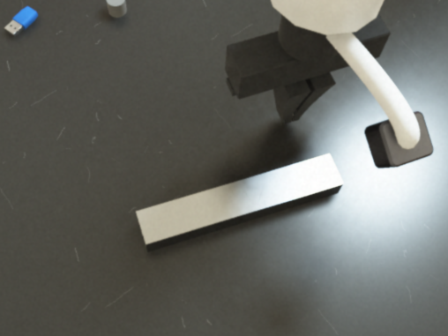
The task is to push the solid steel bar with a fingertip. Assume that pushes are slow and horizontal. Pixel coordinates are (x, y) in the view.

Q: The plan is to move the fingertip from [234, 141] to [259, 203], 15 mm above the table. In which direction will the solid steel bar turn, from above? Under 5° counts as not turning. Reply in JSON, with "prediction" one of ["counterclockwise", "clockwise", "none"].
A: {"prediction": "clockwise"}
